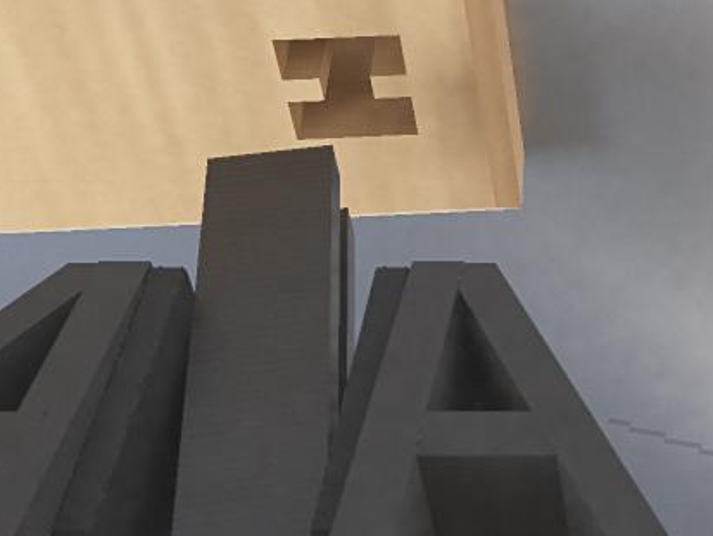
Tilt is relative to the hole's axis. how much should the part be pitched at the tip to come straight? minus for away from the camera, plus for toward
+2.1°

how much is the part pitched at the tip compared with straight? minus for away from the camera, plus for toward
-2.1°

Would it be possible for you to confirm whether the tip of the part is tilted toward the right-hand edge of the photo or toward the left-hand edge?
It is tilted toward the left-hand edge.

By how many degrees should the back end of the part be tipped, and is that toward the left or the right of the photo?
5.1°, toward the left.

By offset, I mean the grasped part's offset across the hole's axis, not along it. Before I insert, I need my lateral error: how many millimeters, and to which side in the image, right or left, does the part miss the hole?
2.7 mm, left

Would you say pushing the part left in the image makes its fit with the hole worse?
Yes
